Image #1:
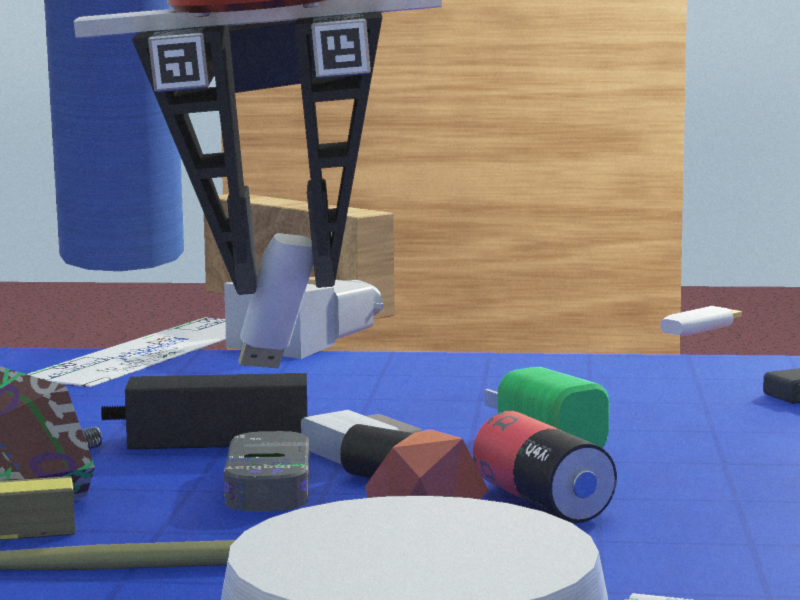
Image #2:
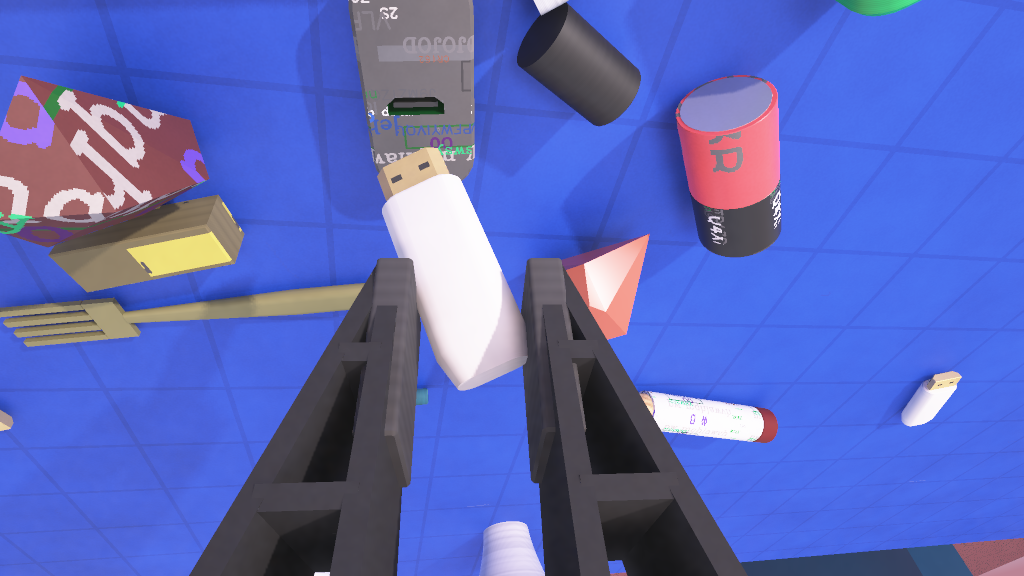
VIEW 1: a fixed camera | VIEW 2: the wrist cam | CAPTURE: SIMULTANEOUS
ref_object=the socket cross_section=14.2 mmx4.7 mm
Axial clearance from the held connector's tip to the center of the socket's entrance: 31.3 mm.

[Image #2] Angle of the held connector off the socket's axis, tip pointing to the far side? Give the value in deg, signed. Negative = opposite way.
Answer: -17
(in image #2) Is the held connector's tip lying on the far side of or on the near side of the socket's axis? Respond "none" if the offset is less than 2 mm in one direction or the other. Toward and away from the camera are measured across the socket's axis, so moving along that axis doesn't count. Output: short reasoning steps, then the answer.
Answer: Image #2: tip at (407, 162), socket at (415, 106)
Image #1: tip at (257, 363), socket at (264, 455)
Let g be the gap along the axis, d the offset away from image #2's camera, and s the offset to the right in image #2
s ≈ -2.0 mm
In image #2 it looks 11.3 mm out along the axis: 0.47 g + 0.88 d + 0.01 s = 11.3
In image #1 it looks 31.3 mm out along the axis: 0.97 g - 0.26 d - 0.03 s = 31.3
Solving: g = 31.2 mm, d = -3.8 mm
Final answer: Near side
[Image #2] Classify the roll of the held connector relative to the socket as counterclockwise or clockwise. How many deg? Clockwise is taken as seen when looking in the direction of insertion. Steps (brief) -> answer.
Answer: Across its tip, its midline runs from (377, 176) to (437, 148)
Matched to the socket, that would run from (374, 170) to (439, 154)
So it's rolled about 19° counterclockwise
Final answer: Counterclockwise, 19°
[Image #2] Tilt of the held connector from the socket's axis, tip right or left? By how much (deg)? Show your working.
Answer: Tip at (407, 162)
30 mm back along its center line: (456, 282)
If it were straight, that would be at (407, 260)
The difference has a component of 50.7 px right
At about 5.6 px/mm, that's 50.7 / 5.6 = 9.1 mm
Its tail end leans asin(9.1 / 30) = 18° that way, so its tip points left
Final answer: Left, 18°
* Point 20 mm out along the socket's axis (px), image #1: (263, 398)
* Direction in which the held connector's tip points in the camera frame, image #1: [-0.28, 0.85, 0.45]
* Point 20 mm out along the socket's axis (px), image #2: (416, 149)
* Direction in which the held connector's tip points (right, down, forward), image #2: [-0.38, -0.84, 0.38]
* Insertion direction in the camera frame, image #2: [-0.13, -0.72, 0.69]
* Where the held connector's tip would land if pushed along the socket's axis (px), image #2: (407, 91)
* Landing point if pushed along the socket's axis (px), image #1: (260, 452)
